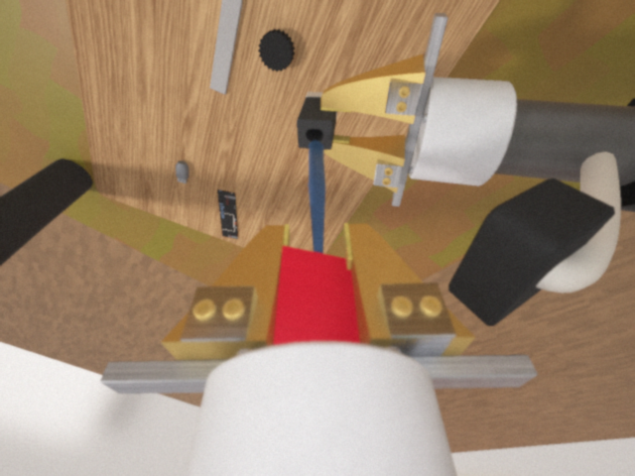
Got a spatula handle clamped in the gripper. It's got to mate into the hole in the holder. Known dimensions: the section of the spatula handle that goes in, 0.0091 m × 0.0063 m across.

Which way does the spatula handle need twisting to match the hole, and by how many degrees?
Counterclockwise, 19°
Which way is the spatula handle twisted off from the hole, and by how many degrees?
Clockwise, 19°
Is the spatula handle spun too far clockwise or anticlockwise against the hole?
clockwise
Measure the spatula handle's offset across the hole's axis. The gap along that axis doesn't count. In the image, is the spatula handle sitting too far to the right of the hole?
Yes
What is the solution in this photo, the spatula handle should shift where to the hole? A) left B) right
A
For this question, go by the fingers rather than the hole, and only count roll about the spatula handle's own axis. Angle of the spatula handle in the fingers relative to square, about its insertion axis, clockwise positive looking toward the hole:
+19°
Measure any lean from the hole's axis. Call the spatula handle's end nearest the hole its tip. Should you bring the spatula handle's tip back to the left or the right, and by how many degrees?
The right, 7°
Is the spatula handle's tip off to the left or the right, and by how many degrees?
The left, 7°
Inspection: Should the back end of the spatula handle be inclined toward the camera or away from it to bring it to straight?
The back end should be inclined 2° away from the camera.
